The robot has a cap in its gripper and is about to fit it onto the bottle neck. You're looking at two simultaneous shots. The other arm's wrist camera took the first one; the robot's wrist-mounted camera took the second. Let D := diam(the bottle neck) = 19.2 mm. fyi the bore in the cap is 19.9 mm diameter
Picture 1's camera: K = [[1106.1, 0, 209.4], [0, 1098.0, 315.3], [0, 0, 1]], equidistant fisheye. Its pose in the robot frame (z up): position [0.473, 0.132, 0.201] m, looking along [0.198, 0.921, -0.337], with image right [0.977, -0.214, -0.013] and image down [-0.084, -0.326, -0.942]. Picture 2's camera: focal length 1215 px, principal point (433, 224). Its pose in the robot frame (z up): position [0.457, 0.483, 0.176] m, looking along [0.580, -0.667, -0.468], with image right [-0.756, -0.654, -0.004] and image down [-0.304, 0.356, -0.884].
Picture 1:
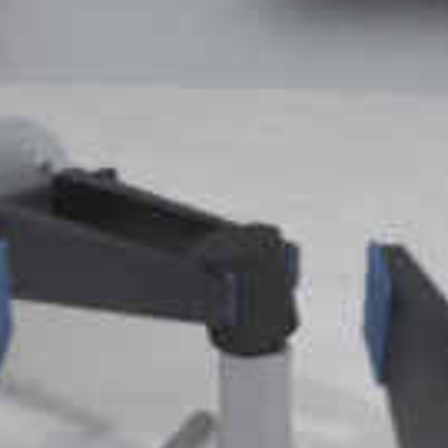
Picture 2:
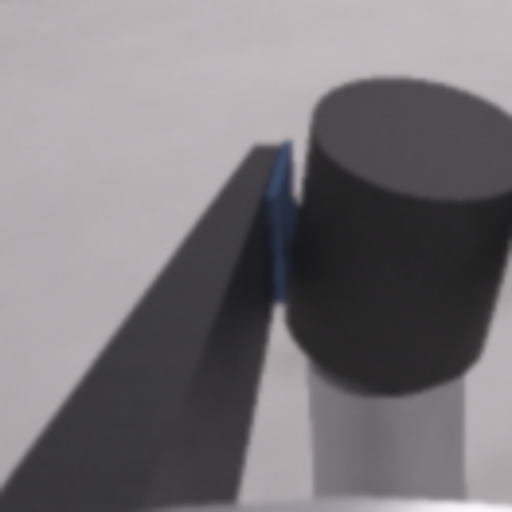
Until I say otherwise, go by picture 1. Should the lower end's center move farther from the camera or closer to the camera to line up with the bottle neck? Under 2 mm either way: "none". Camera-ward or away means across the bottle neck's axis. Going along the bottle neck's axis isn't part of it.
none
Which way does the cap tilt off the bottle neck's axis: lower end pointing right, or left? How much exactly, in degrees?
right, 12°
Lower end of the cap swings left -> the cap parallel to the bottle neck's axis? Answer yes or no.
yes
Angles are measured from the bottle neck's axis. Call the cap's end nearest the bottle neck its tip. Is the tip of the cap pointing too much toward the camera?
No
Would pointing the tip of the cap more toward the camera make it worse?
No
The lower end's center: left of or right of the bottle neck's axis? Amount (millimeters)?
left, 0.1 mm
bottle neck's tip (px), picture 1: (255, 344)
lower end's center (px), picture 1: (254, 331)
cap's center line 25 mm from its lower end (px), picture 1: (234, 244)
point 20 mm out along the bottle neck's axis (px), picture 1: (255, 272)
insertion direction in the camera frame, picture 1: [0.01, 0.94, 0.34]
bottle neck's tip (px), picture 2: (386, 347)
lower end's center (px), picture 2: (385, 321)
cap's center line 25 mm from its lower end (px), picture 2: (423, 140)
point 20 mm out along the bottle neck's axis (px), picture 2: (382, 197)
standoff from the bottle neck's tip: 3.8 mm
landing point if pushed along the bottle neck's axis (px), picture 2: (386, 348)
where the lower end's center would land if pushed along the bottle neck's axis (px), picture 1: (254, 344)
